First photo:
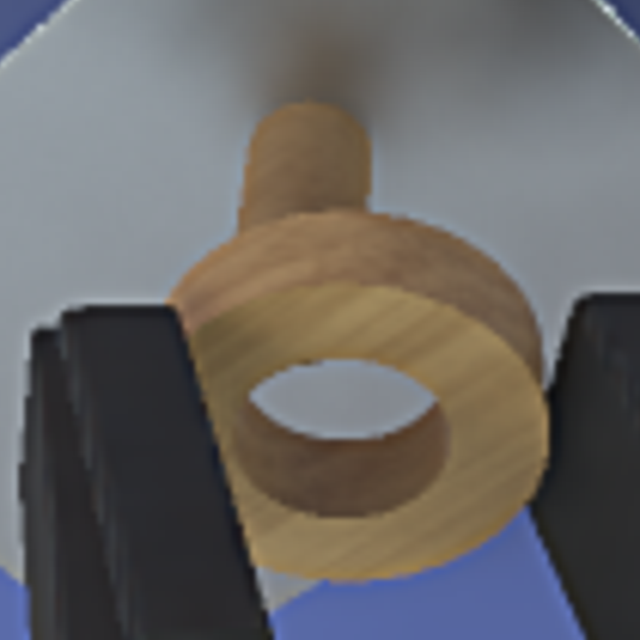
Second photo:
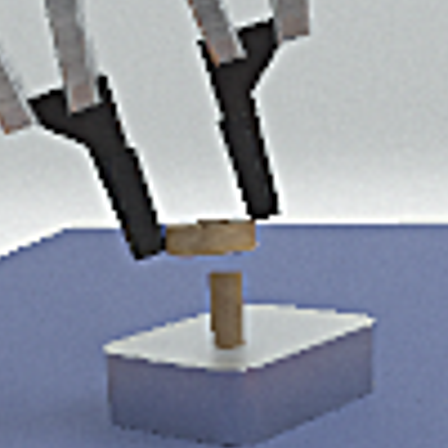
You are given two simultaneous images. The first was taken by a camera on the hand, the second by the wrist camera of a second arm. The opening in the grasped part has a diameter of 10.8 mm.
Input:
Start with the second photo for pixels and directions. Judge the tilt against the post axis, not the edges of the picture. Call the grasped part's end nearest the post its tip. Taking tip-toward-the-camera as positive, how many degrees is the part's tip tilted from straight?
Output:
4 degrees
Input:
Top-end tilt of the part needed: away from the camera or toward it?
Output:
The top end needs tilting 4° toward the camera.
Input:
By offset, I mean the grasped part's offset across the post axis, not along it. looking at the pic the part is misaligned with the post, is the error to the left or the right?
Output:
to the left
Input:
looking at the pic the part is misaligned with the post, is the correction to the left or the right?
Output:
to the right
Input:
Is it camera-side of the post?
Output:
Yes.
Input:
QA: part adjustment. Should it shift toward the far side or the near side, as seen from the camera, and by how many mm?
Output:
Far side, 1 mm
